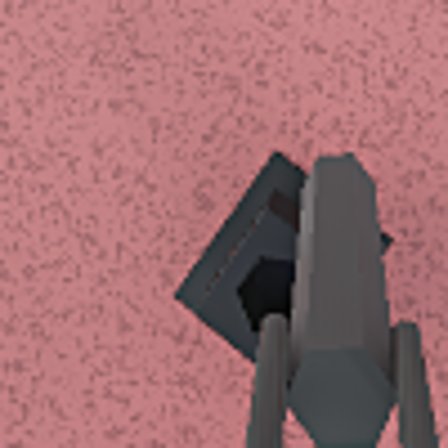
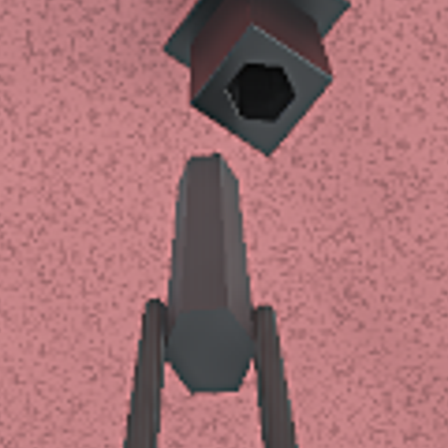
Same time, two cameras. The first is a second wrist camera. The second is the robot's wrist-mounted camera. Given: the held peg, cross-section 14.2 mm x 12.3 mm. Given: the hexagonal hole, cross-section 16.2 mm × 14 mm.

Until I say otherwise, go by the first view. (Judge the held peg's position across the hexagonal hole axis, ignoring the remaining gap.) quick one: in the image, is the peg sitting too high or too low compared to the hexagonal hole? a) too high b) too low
a
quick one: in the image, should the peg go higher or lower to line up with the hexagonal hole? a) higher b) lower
b
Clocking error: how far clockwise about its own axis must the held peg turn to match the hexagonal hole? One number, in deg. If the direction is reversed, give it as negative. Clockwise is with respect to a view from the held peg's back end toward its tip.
12
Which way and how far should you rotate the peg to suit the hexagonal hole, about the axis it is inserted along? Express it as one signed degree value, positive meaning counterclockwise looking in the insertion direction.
-12°
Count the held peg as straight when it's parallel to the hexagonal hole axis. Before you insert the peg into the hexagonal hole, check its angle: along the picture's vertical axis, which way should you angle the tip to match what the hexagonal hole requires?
Down
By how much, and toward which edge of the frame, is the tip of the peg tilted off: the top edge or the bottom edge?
13° toward the top edge
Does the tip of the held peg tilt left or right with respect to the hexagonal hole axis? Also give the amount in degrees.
right, 1 degree
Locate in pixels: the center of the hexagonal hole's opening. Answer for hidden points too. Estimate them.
(276, 297)
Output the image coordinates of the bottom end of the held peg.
(338, 185)
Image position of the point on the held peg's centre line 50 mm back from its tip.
(340, 295)
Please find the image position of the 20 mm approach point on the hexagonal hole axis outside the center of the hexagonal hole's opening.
(271, 319)
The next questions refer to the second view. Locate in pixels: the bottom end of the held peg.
(207, 180)
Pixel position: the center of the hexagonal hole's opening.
(260, 93)
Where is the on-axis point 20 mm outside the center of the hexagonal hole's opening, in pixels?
(265, 135)
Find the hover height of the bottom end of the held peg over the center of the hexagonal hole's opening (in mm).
2.4 mm
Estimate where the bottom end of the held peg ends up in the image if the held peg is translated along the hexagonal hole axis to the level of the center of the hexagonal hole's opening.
(207, 175)
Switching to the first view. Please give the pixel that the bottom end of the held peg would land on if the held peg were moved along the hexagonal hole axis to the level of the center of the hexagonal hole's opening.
(338, 184)
